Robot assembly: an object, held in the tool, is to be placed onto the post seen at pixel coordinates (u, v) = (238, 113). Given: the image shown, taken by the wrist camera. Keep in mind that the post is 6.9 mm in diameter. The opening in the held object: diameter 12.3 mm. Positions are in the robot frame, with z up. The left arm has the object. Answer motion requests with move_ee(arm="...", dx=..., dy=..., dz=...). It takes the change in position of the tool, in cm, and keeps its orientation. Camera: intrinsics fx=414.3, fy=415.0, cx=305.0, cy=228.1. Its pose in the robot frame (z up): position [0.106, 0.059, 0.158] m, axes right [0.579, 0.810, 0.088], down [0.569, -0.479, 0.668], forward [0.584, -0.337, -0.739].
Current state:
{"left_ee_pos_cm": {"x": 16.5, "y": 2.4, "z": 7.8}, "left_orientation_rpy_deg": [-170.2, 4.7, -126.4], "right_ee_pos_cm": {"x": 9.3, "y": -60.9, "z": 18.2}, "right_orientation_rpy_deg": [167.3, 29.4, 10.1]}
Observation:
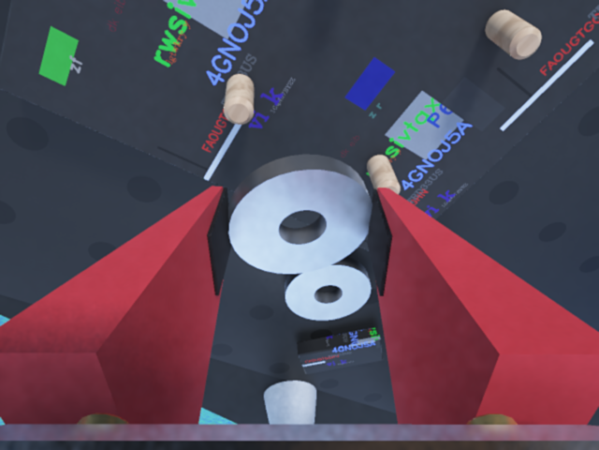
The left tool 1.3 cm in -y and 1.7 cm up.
move_ee(arm="left", dx=0.0, dy=-1.3, dz=1.7)
